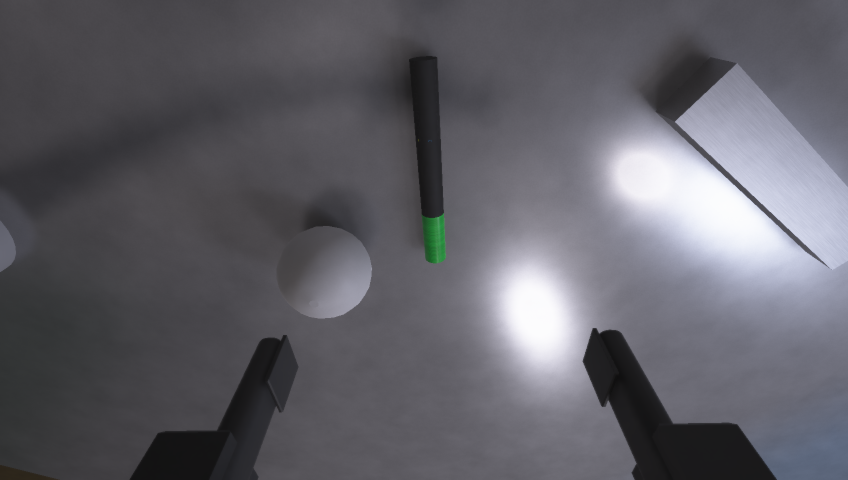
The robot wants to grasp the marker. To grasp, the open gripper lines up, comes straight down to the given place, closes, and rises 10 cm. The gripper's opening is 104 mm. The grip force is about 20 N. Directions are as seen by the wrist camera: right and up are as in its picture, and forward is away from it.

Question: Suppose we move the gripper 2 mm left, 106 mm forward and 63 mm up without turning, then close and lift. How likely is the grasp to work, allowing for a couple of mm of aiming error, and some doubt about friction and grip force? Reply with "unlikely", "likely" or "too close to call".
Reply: unlikely

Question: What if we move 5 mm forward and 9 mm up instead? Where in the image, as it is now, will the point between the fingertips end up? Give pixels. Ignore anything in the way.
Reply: (437, 319)

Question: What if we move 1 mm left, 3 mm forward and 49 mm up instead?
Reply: (434, 211)
